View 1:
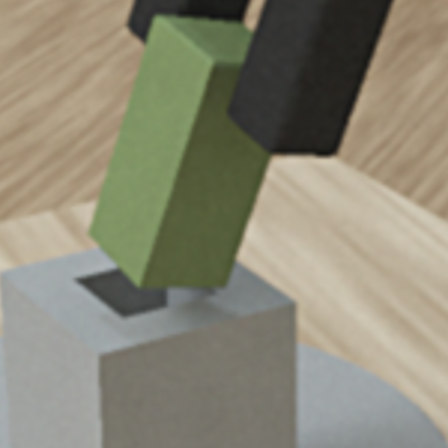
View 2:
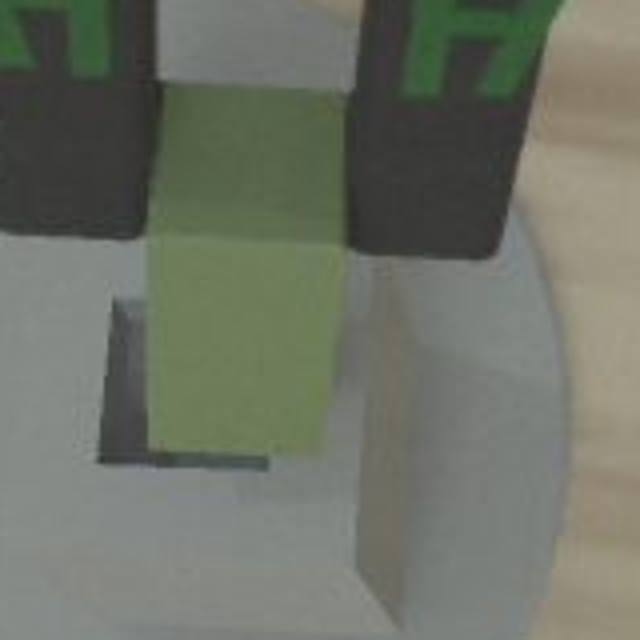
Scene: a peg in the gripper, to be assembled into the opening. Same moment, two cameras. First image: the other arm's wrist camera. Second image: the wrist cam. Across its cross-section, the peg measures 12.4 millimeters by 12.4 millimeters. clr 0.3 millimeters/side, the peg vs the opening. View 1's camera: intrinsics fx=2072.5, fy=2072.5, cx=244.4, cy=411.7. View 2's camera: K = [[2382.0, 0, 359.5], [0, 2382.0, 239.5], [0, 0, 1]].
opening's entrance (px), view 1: (145,286)
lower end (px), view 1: (155,263)
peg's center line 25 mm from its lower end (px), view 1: (219,69)
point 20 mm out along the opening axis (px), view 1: (140,129)
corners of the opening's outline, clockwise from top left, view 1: (72,278), (166,255), (219,293), (122,318)
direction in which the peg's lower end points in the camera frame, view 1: [-0.31, 0.84, 0.45]
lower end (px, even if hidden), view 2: (238,381)
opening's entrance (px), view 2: (189,382)
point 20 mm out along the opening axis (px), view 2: (136,310)
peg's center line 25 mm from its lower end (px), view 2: (249,191)
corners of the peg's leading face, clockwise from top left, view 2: (164,308), (320,317), (315,456), (153,447)
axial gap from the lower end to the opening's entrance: 5.0 mm
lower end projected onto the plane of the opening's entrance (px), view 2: (249,397)
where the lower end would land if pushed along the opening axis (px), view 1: (156,302)

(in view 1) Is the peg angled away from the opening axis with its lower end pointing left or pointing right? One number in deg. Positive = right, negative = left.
-18

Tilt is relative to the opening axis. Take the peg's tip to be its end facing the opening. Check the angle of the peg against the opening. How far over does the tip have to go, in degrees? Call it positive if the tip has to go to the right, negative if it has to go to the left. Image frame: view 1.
+18°

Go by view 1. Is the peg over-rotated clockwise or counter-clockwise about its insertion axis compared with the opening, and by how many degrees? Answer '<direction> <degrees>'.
counter-clockwise 3

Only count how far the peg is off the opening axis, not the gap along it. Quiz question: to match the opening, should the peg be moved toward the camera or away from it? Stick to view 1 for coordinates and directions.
Away from it

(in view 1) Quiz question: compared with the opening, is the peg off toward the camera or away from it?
Toward it

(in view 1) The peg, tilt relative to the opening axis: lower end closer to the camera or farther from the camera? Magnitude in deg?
farther, 1°

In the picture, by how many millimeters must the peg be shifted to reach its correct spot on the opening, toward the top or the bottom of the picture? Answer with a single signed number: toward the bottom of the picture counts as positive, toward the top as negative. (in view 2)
-1.3 mm

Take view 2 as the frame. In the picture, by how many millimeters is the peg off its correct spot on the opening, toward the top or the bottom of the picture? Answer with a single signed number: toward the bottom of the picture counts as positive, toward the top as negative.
+1.3 mm

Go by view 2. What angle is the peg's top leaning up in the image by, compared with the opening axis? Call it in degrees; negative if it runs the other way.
15

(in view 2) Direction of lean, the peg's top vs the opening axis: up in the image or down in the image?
up
